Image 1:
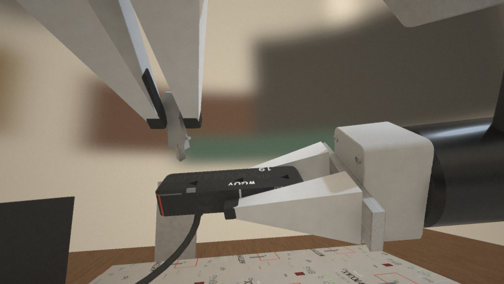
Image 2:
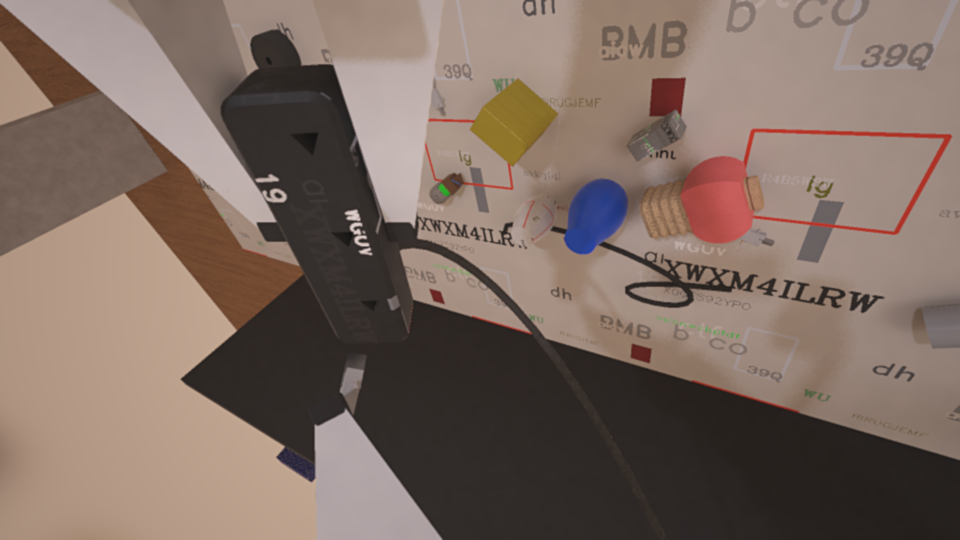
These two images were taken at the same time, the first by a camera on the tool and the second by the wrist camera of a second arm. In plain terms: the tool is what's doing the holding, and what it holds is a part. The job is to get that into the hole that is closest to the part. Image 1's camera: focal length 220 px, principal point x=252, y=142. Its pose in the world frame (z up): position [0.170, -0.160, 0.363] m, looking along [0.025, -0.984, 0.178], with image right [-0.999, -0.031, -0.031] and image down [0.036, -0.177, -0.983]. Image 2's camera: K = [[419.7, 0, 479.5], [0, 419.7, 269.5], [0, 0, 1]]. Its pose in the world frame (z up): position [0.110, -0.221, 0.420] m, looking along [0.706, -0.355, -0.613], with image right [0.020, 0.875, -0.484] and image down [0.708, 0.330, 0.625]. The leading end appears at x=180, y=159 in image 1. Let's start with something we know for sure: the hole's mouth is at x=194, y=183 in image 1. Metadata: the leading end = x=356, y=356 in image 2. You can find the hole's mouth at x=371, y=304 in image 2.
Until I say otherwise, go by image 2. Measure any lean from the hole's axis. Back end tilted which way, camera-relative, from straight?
Toward the camera.

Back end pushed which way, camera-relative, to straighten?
Away from the camera.

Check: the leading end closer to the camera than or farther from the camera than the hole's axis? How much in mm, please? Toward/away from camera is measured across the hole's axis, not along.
7.4 mm farther

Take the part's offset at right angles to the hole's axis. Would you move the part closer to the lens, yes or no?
Yes

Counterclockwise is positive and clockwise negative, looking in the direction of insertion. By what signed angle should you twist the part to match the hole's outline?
+25°

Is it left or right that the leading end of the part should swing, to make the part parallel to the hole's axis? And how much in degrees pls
1° right
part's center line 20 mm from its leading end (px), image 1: x=176, y=127
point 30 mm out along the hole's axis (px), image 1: x=186, y=134
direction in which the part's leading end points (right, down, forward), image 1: [0.01, 0.93, 0.36]
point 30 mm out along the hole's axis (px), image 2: x=349, y=394
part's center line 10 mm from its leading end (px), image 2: x=350, y=386
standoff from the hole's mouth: 14.1 mm
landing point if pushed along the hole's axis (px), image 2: x=366, y=318
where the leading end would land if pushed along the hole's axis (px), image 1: x=184, y=181

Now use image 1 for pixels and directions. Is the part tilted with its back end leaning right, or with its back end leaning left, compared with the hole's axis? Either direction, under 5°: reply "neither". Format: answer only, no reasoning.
neither

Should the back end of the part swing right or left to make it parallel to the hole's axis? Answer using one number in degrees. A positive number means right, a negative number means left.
-2
